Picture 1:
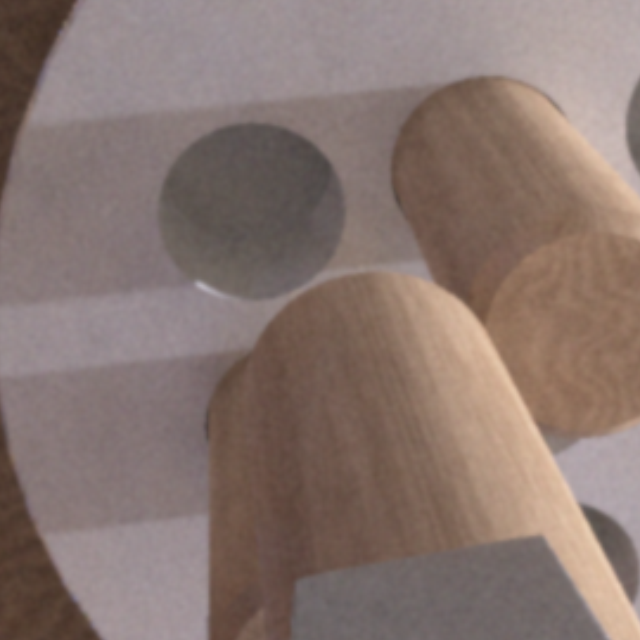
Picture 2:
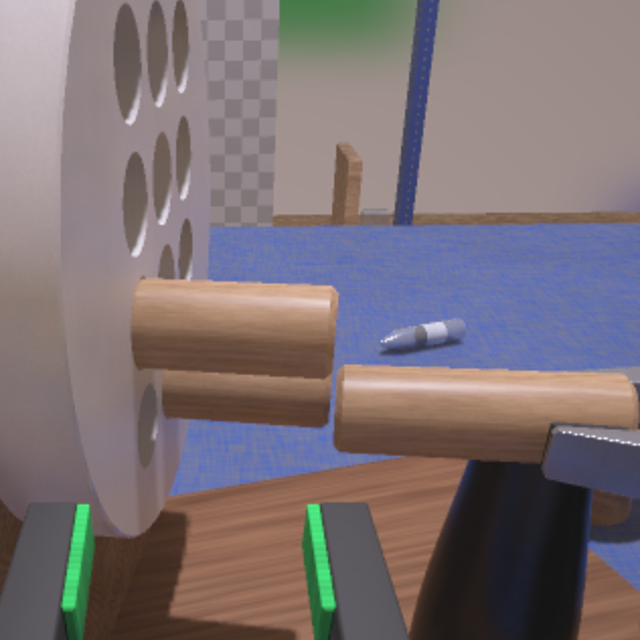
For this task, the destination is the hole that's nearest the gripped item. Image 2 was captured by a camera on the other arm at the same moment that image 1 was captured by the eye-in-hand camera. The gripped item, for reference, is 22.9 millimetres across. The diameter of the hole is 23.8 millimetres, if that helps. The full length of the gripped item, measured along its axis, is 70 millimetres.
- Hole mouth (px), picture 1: (251, 213)
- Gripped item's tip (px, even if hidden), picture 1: (368, 383)
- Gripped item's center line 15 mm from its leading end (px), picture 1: (394, 469)
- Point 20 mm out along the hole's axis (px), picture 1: (257, 273)
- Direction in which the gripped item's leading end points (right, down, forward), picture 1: [-0.05, -0.22, 0.97]
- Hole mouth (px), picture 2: (148, 425)
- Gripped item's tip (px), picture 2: (335, 408)
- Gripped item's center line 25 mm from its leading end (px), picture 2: (434, 412)
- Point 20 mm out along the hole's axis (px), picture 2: (219, 431)
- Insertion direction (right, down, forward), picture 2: [-0.98, -0.08, 0.16]
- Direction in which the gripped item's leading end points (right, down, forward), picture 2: [-0.98, -0.06, 0.17]
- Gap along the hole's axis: 50.6 mm
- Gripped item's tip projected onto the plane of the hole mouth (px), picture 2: (146, 396)
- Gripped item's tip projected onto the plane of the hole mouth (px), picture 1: (323, 199)
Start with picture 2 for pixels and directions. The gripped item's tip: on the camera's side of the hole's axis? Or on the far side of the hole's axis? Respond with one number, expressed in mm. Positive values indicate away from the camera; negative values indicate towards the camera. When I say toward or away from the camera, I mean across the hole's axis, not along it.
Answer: -4.3
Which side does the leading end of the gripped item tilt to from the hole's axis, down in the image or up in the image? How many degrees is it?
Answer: 1 degree down
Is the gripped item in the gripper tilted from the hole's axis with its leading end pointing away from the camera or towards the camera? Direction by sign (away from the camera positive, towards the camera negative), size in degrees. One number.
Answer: +1
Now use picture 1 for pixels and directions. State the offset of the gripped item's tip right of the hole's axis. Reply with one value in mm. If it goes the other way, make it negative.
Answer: +9.2
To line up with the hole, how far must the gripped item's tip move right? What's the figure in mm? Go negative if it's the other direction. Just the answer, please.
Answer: -9.2
